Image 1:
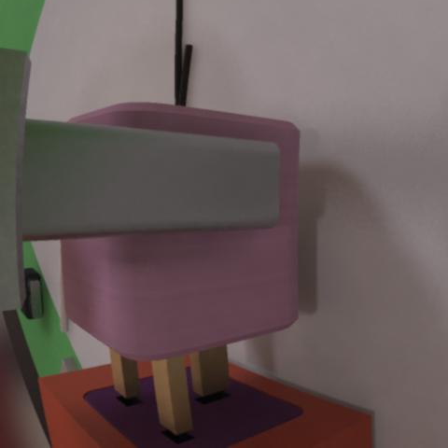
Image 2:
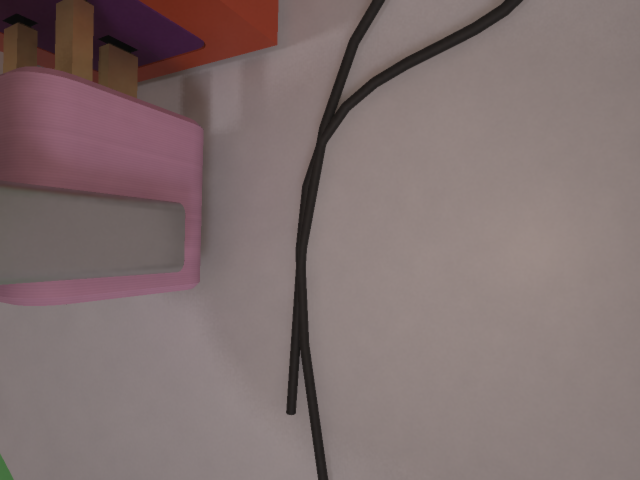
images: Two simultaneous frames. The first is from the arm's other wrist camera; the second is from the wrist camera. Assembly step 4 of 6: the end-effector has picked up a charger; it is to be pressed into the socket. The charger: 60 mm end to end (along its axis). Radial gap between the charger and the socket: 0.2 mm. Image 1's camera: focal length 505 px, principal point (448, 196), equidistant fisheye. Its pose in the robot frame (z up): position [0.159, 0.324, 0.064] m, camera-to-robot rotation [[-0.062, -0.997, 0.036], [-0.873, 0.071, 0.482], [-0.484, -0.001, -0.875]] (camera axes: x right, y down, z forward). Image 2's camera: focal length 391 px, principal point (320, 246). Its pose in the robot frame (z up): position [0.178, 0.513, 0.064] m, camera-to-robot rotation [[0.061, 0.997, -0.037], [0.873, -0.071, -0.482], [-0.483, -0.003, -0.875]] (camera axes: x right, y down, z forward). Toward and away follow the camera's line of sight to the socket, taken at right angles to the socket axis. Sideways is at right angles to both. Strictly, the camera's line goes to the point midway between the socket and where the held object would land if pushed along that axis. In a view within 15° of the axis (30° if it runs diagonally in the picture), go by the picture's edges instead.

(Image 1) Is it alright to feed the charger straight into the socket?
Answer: Yes. It's lined up and straight, so slide it straight in.
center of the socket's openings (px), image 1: (186, 405)
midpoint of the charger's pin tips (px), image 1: (185, 399)
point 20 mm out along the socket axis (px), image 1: (178, 320)
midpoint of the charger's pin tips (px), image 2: (89, 36)
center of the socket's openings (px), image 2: (89, 30)
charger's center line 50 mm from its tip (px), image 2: (85, 245)
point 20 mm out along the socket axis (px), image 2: (87, 114)
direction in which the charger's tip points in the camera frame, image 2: [0.03, -1.00, -0.01]
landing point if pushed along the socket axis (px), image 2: (89, 30)
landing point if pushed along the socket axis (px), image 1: (186, 405)
